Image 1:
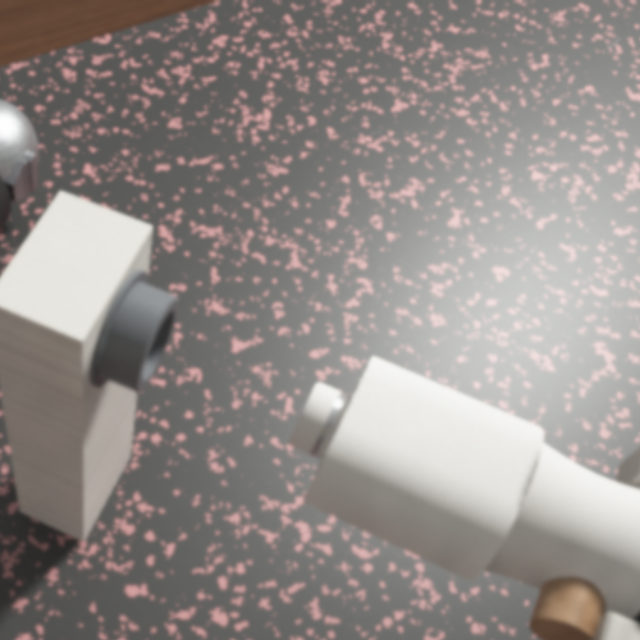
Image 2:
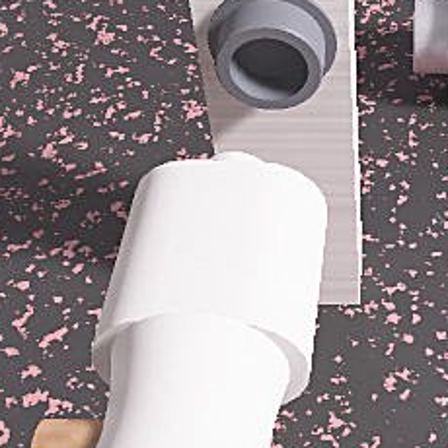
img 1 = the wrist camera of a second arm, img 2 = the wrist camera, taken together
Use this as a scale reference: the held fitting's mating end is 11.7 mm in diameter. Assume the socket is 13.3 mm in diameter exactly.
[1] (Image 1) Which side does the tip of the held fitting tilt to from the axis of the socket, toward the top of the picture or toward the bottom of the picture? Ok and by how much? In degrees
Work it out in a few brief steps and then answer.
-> Tip at [302, 413]
50 mm back along its center line: [599, 546]
If it were straight, that would be at [601, 537]
The difference has a component of 9.6 px toward the bottom of the picture
At about 6.43 px/mm, that's 9.6 / 6.43 = 1.5 mm
Its rear end leans asin(1.5 / 50) = 2° that way, so its tip points toward the top of the picture
Answer: Up, 2°
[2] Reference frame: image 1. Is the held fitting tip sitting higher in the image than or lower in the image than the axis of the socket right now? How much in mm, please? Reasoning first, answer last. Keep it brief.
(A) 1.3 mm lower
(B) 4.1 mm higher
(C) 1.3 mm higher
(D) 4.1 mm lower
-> Tip at [302, 413], socket at [158, 345]
Gap along the axis ≈ 27.7 mm
Pushed straight in, it lands at [153, 351]
Its miss has a component of 7.3 px toward the bottom of the picture
Scale that way ≈ 5.72 px/mm
Offset = 7.3 / 5.72 = 1.3 mm
Answer: A
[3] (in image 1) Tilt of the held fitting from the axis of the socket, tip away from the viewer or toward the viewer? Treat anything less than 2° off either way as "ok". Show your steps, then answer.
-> Tip at [302, 413]
50 mm back along its center line: [599, 546]
If it were straight, that would be at [601, 537]
The difference has a component of 2.2 px toward the viewer
At about 2.22 px/mm, that's 2.2 / 2.22 = 1.0 mm
Its rear end leans asin(1.0 / 50) = 1° that way, so its tip points away from the viewer
Answer: ok
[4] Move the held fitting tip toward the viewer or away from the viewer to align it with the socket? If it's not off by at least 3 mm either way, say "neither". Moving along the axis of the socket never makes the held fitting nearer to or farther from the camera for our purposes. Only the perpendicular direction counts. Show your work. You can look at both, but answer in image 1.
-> Image 1: tip at [302, 413], socket at [158, 345]
Image 2: tip at [237, 178], socket at [269, 70]
Let g be the gap along the axis, d the offset away from image 1's camera, and s the offset downward in image 1
s ≈ 1.3 mm
In image 1 it looks 26.8 mm out along the axis: 0.98 g + 0.18 d = 26.8
In image 2 it looks -2.6 mm across the axis (right is positive): 0.69 d - 0.73 s = -2.6
Solving: g = 27.8 mm, d = -2.4 mm
Answer: neither
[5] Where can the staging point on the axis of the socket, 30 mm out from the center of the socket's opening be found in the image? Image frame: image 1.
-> [318, 411]
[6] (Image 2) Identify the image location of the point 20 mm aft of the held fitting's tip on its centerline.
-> [217, 280]
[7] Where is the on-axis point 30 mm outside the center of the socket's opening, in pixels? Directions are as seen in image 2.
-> [253, 196]
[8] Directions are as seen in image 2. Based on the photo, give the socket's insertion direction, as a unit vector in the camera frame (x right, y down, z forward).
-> [0.00, -0.73, 0.68]
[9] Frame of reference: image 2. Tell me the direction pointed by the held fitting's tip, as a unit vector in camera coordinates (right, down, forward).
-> [0.04, -0.73, 0.68]
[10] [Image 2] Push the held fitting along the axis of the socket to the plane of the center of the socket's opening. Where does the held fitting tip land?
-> [254, 63]
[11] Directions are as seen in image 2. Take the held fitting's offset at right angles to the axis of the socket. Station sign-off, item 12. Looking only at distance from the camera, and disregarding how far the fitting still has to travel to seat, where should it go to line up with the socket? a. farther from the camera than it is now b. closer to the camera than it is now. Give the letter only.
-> a
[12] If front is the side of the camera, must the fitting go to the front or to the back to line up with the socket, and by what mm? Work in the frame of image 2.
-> To the back, 0.8 mm.
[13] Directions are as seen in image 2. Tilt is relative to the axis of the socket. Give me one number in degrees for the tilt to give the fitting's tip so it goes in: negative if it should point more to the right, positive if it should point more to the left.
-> +2°
